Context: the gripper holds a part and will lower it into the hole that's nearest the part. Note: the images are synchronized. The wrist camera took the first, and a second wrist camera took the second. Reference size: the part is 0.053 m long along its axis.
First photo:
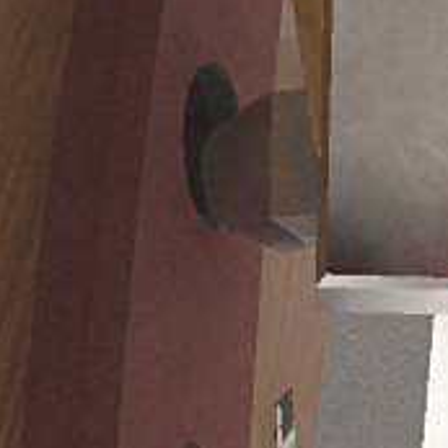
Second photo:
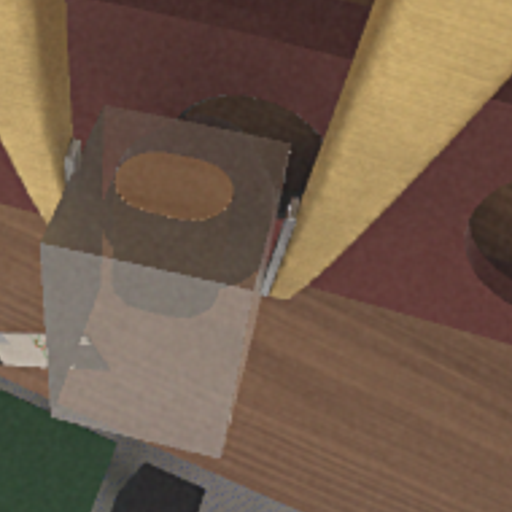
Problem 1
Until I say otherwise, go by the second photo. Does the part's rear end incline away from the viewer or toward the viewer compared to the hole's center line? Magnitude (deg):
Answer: 5° toward
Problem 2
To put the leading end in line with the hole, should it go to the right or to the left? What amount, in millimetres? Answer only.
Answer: 8.4 mm right
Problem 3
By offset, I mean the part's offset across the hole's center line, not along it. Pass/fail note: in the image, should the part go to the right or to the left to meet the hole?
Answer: To the right
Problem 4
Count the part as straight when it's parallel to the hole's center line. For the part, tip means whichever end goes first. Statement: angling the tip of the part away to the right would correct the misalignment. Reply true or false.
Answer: true
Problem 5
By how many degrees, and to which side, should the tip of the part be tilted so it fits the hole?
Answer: 3° to the right
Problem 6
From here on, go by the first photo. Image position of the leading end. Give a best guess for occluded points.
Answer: (222, 178)
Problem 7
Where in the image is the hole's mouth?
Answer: (215, 144)
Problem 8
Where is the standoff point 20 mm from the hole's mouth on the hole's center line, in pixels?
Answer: (310, 140)
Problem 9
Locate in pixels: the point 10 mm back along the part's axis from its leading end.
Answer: (270, 173)
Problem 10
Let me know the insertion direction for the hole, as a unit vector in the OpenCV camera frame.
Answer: [-0.98, 0.00, 0.22]
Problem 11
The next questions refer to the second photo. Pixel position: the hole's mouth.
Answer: (251, 160)
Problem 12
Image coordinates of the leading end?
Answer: (209, 153)
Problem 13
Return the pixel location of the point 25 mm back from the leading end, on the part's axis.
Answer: (179, 241)
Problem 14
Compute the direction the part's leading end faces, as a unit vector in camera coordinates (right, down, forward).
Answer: [0.24, -0.77, 0.60]
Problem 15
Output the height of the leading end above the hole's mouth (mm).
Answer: 3.1
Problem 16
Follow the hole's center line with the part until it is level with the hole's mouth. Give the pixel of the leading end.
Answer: (213, 142)
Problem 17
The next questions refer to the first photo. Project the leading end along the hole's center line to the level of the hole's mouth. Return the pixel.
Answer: (208, 178)
